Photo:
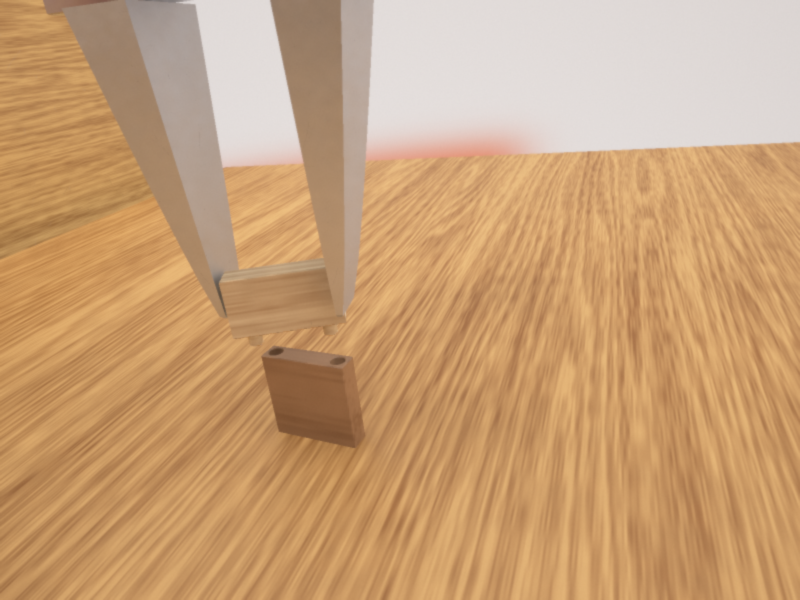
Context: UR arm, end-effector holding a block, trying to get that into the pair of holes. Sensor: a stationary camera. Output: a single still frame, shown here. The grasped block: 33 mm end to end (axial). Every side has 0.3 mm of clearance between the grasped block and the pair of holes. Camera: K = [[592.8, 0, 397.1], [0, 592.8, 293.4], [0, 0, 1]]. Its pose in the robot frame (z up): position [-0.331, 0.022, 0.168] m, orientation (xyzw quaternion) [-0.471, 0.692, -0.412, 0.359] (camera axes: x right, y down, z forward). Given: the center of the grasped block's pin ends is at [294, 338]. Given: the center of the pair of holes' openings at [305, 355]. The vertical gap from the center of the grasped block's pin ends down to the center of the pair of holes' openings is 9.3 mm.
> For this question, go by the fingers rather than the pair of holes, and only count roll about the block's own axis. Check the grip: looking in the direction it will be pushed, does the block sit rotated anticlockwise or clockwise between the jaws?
It sits rotated anticlockwise between the jaws.
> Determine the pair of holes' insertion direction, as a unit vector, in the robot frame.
[0.00, 0.00, -1.00]
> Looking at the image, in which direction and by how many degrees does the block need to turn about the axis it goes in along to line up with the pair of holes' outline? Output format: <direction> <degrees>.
clockwise 30
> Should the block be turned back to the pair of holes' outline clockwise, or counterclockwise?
clockwise
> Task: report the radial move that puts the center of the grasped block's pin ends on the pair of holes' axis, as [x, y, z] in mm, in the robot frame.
[-0.8, -3.5, 0.0]
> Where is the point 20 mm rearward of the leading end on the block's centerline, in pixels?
[285, 296]
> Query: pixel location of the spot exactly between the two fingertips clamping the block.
[288, 310]
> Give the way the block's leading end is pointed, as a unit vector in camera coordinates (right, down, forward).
[0.11, 0.91, 0.40]
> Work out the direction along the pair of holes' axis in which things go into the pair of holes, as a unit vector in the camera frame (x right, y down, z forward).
[0.11, 0.91, 0.40]
